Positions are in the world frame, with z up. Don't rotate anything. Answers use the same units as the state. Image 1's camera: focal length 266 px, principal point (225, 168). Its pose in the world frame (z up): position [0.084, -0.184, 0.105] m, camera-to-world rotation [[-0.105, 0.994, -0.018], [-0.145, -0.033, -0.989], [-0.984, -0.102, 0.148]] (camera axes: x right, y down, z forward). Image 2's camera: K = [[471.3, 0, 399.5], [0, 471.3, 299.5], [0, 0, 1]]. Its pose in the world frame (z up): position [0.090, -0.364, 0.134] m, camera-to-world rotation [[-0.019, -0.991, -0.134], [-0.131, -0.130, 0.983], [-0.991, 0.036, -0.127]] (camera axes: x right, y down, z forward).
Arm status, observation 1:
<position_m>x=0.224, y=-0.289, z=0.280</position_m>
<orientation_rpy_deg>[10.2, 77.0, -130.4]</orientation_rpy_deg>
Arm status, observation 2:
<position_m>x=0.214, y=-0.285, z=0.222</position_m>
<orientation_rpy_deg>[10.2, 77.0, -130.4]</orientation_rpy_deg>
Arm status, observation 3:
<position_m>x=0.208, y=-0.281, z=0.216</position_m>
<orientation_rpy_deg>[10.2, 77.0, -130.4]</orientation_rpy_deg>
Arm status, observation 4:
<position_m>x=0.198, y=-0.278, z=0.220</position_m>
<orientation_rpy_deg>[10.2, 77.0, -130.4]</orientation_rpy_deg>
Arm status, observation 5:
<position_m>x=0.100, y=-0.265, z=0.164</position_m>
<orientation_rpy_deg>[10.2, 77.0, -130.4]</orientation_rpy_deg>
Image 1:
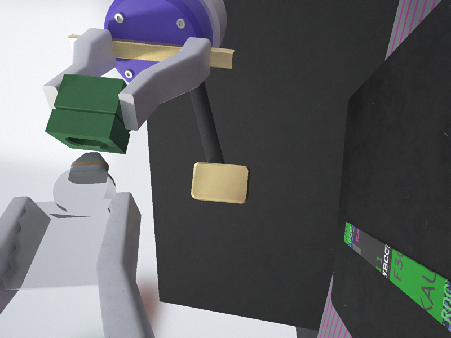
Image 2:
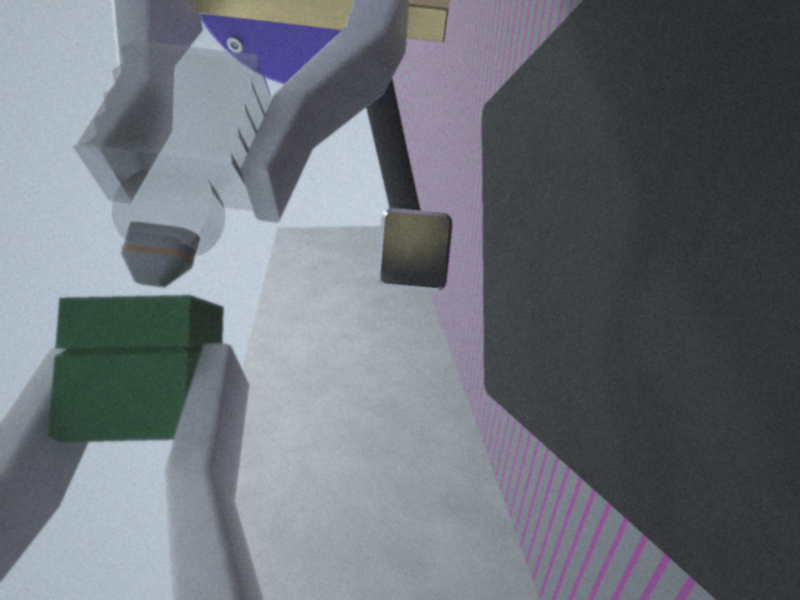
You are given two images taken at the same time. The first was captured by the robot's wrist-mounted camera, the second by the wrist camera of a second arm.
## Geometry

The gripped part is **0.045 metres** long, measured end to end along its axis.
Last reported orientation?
[10.2, 77.0, -130.4]
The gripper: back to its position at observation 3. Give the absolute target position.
x=0.208, y=-0.281, z=0.216
